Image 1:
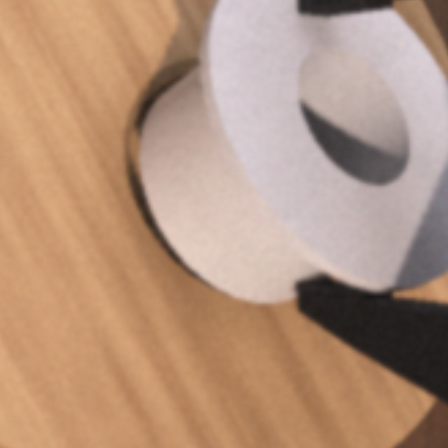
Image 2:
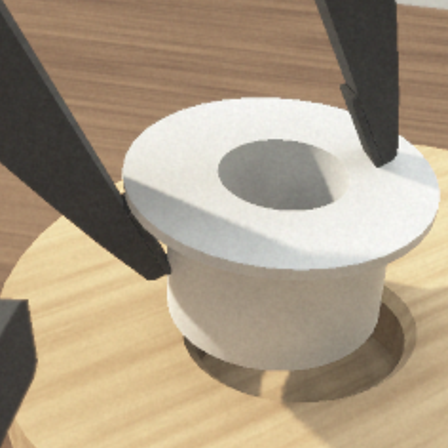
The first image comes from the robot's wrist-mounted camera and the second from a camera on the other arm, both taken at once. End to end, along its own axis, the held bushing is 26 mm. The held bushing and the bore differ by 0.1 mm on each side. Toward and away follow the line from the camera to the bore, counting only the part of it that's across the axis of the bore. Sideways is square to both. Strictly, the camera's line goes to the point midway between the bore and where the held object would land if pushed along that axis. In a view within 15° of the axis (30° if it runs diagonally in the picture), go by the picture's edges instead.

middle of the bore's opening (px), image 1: [239, 174]
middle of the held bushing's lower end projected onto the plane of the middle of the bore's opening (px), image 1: [226, 197]
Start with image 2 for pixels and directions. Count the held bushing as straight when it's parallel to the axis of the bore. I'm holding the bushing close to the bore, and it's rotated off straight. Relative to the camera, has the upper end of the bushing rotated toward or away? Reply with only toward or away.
toward
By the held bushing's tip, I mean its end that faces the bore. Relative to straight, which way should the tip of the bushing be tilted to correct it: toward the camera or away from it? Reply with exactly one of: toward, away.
toward
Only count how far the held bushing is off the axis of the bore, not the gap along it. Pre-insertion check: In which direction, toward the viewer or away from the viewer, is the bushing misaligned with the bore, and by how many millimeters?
Away from the viewer, 2.3 mm
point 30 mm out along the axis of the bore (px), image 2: [304, 174]
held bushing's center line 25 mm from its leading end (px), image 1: [352, 117]
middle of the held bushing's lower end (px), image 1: [241, 187]
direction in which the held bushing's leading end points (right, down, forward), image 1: [-0.60, 0.41, 0.69]
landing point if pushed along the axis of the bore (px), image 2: [274, 317]
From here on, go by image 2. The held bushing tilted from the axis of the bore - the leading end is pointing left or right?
left
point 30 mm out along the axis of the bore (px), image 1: [358, 95]
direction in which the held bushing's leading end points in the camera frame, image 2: [-0.13, 0.76, 0.64]
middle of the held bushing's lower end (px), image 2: [275, 298]
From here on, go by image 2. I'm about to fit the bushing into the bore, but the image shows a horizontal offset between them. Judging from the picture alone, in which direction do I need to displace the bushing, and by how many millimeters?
Right, 4.7 mm.
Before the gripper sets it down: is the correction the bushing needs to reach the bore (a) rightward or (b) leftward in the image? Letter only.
a
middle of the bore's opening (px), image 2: [300, 325]
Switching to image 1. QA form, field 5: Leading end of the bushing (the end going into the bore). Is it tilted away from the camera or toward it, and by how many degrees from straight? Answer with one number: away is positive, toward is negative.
-5°
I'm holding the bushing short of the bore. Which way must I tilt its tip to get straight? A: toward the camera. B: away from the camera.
B
